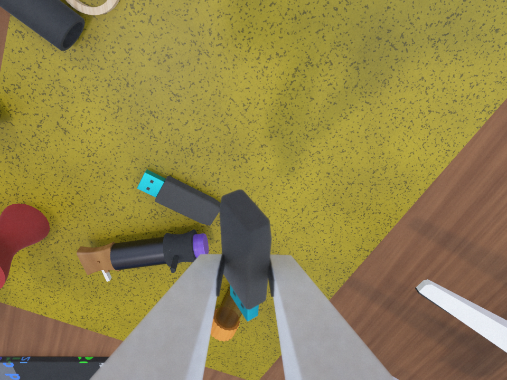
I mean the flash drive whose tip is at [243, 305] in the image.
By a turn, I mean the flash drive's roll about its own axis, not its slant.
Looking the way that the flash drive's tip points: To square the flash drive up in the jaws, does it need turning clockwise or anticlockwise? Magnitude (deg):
Clockwise, 32 degrees

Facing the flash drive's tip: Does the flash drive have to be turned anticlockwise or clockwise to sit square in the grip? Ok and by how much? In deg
Anticlockwise, 32 degrees

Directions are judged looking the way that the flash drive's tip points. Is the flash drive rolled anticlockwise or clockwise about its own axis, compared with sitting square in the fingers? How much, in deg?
Anticlockwise, 32 degrees
